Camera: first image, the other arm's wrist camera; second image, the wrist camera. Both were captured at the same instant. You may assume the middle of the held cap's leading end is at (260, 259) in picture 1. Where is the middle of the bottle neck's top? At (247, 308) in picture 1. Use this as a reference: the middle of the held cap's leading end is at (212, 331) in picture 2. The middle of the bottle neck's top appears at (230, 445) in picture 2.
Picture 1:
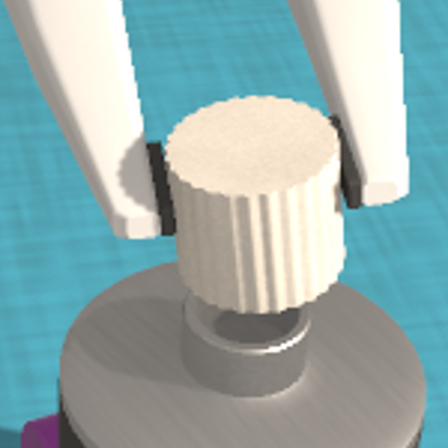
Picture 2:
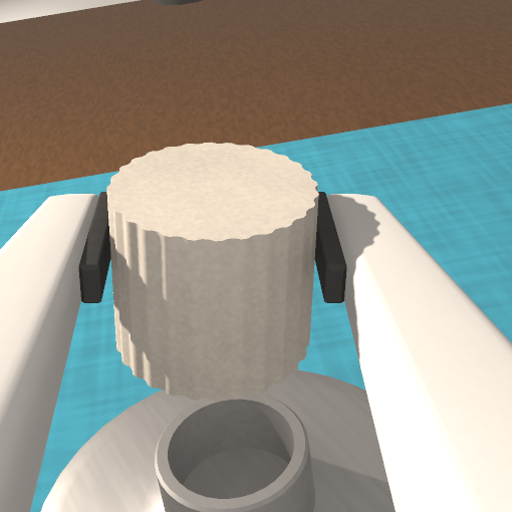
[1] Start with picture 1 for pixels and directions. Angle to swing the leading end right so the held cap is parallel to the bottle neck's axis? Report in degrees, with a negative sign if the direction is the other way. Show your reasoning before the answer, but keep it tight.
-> Leading end at (260, 259)
20 mm back along its center line: (252, 162)
If it were straight, that would be at (270, 161)
The difference has a component of 17.5 px left
At about 6.25 px/mm, that's 17.5 / 6.25 = 2.8 mm
Its tail end leans asin(2.8 / 20) = 8° that way, so its leading end points right
Final answer: -8
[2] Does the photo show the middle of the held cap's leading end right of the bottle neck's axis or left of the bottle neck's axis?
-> Right
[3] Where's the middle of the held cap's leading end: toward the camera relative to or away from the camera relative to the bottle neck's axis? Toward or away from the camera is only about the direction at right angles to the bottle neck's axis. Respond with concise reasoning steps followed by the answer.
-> Picture 1: leading end at (260, 259), bottle neck at (247, 308)
Picture 2: leading end at (212, 331), bottle neck at (230, 445)
Let g be the gap along the axis, d the offset away from picture 1's camera, and s the offset to the right in picture 1
s ≈ 1.6 mm
In picture 1 it looks 8.5 mm out along the axis: 0.77 g + 0.64 d = 8.5
In picture 2 it looks 15.3 mm out along the axis: 0.71 g - 0.67 d + 0.23 s = 15.3
Solving: g = 15.7 mm, d = -5.6 mm
Final answer: Toward
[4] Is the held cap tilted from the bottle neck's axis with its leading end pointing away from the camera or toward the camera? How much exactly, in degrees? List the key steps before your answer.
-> Leading end at (260, 259)
20 mm back along its center line: (252, 162)
If it were straight, that would be at (270, 161)
The difference has a component of 1.7 px toward the camera
At about 3.55 px/mm, that's 1.7 / 3.55 = 0.5 mm
Its tail end leans asin(0.5 / 20) = 1° that way, so its leading end points away from the camera
Final answer: 1° away
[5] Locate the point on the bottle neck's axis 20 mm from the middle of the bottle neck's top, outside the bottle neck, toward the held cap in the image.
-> (255, 217)
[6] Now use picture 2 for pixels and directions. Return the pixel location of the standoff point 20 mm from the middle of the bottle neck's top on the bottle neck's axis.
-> (210, 333)
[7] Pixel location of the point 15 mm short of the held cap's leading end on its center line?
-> (212, 242)
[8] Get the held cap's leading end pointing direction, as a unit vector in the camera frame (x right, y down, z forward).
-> [0.00, 0.92, 0.39]
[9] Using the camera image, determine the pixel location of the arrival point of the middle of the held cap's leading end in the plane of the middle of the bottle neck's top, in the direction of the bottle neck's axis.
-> (227, 415)
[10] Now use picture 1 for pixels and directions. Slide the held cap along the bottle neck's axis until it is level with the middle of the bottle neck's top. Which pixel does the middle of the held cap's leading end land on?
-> (254, 330)
